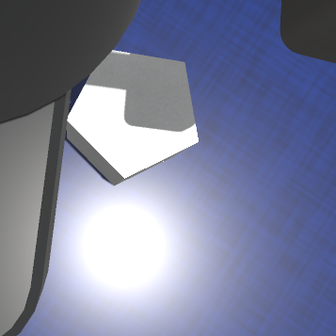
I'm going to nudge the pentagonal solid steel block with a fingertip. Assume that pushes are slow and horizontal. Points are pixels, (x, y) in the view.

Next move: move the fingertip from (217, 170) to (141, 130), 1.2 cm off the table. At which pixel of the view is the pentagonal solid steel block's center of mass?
(128, 120)

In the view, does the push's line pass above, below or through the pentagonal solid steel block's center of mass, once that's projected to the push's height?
Through it

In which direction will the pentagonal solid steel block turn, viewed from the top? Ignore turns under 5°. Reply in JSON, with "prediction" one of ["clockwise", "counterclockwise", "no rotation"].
{"prediction": "no rotation"}
